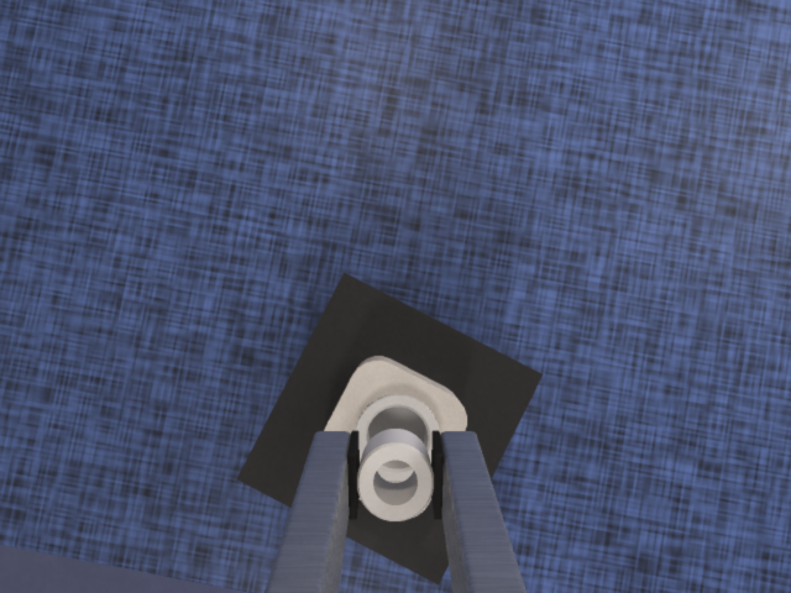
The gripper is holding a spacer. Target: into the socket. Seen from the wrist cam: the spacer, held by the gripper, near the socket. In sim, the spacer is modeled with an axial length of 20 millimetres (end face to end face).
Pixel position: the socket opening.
(397, 438)

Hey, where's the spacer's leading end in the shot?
(395, 463)

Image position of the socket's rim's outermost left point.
(366, 438)

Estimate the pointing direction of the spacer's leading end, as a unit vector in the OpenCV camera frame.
[0.00, 0.05, 1.00]

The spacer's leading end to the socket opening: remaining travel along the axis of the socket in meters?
Hard to tell from nearly end-on: about 0.026 to 0.047 m. A side view would help.

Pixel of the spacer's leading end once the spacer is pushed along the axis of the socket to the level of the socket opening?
(395, 437)

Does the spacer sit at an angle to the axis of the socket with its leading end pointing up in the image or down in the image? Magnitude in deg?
Down, 1°
